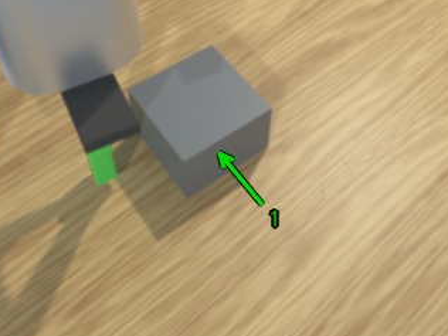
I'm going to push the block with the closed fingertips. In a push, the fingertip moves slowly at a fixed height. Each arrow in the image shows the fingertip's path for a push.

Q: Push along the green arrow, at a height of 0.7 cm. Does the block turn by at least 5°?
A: No
